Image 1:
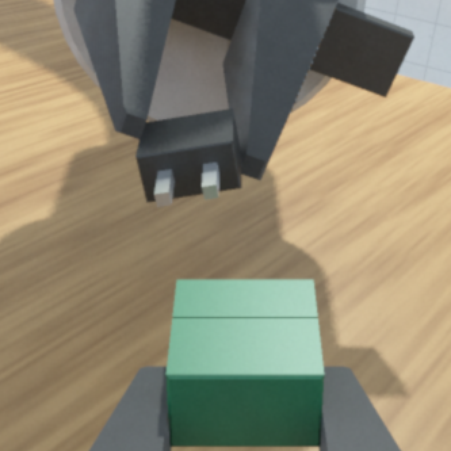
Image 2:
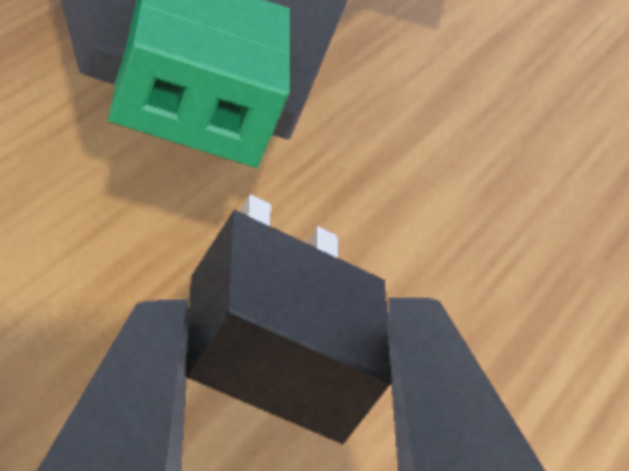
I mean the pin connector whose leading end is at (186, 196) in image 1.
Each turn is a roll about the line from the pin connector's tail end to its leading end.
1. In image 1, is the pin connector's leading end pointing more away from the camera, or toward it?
Toward
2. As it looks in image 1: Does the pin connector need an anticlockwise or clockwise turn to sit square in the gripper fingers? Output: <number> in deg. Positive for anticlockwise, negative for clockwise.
-30
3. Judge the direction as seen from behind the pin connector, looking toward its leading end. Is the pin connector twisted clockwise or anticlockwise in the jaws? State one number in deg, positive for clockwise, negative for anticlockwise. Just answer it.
+30
